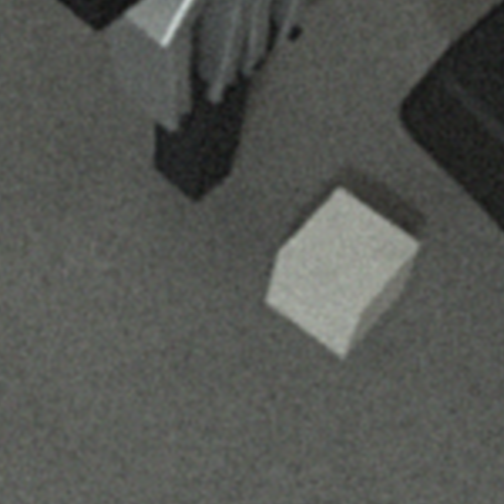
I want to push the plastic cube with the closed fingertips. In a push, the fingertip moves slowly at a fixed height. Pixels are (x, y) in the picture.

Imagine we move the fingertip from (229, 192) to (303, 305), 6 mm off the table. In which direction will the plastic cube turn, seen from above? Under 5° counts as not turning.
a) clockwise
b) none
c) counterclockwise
c

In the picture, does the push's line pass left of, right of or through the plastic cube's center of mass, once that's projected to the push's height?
Left of it

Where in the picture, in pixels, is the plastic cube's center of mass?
(341, 273)
